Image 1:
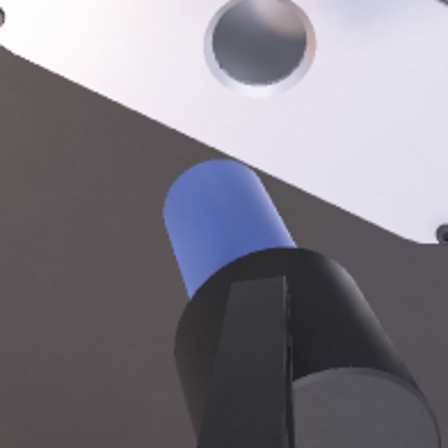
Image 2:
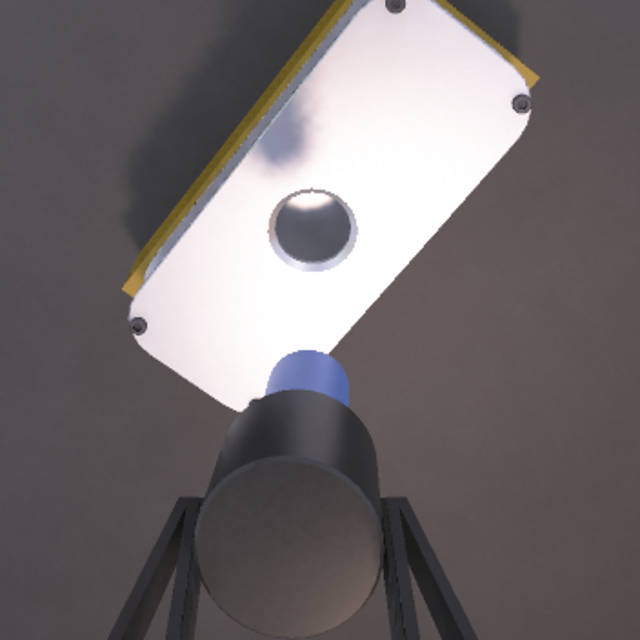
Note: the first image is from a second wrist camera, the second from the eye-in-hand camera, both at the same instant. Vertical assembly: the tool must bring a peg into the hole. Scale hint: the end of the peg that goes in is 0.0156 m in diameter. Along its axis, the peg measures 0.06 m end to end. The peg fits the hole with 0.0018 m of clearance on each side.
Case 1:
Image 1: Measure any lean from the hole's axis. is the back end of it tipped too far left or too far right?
right

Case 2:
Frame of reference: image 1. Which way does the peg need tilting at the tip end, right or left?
Right

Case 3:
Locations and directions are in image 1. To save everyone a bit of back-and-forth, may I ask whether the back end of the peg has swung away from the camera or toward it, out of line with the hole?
Toward

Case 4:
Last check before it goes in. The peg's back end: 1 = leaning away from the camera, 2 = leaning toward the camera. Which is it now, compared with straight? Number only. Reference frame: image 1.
2

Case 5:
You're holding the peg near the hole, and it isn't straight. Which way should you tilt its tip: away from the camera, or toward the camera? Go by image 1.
toward

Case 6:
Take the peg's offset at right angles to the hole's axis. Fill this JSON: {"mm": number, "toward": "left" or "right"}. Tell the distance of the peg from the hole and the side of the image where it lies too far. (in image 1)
{"mm": 9.5, "toward": "left"}

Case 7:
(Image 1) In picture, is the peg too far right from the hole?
No

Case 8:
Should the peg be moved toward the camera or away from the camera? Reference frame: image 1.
toward the camera

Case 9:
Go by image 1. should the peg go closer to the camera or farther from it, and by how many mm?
closer to the camera, 0.9 mm

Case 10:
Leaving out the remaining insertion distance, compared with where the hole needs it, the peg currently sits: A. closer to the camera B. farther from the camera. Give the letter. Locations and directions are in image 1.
B
